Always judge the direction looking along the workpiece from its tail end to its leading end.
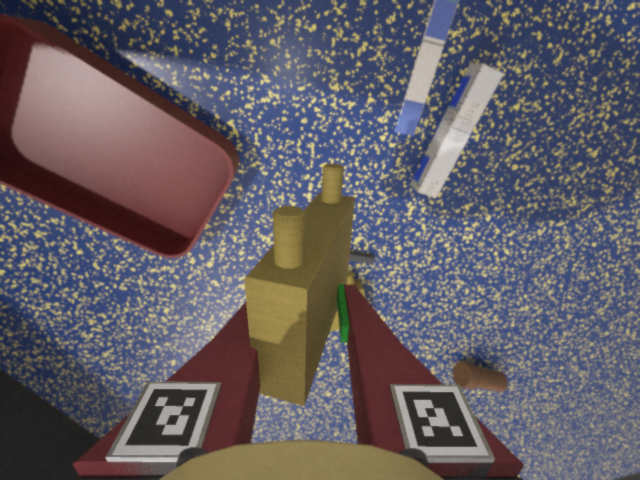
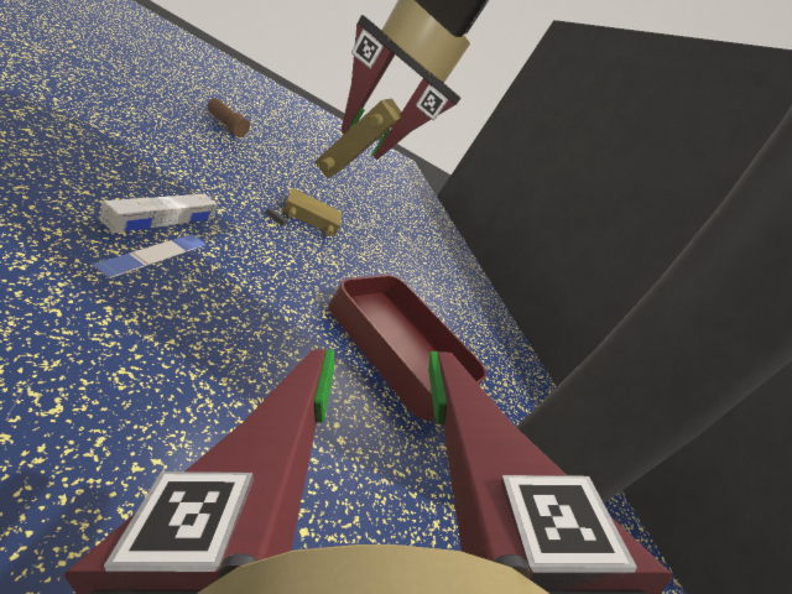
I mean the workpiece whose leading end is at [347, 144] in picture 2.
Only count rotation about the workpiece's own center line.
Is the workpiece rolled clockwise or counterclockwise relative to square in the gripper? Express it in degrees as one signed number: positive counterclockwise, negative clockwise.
16
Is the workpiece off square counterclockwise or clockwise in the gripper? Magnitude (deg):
16 degrees counterclockwise
